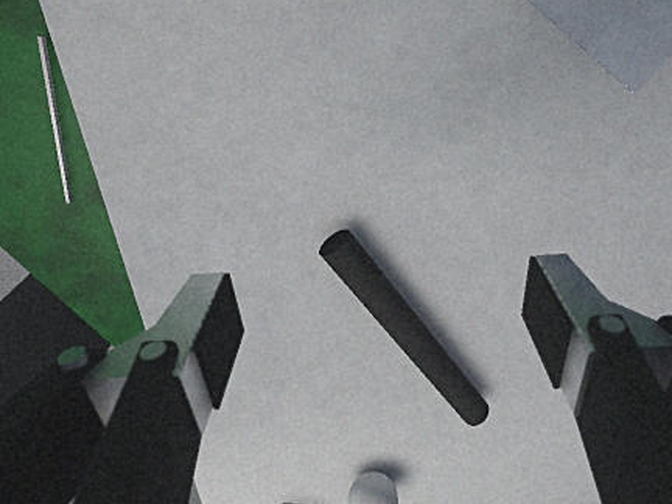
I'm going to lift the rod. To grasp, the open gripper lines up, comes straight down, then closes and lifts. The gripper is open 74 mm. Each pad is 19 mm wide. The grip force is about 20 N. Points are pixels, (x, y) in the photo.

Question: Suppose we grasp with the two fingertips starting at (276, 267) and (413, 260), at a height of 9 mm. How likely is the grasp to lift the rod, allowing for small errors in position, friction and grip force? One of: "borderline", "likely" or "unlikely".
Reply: borderline
